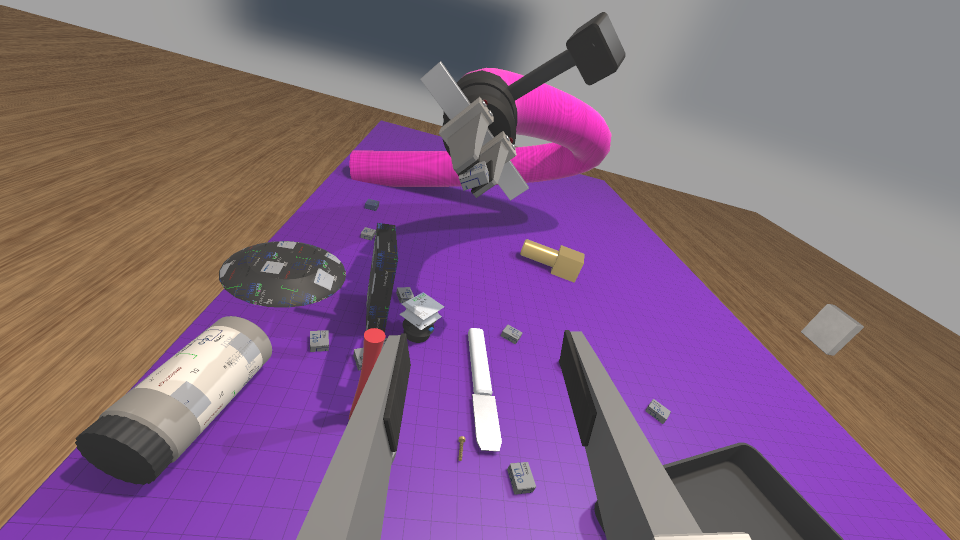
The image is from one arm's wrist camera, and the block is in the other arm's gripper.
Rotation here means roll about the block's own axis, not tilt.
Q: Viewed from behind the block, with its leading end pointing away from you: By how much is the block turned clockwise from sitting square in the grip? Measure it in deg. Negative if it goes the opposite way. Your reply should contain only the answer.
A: -17.9
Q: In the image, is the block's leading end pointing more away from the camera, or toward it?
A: Toward
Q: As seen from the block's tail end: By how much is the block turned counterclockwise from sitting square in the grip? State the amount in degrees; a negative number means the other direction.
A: 17.9
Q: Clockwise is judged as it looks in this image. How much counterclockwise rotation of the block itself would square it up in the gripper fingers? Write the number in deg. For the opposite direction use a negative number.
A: 17.9
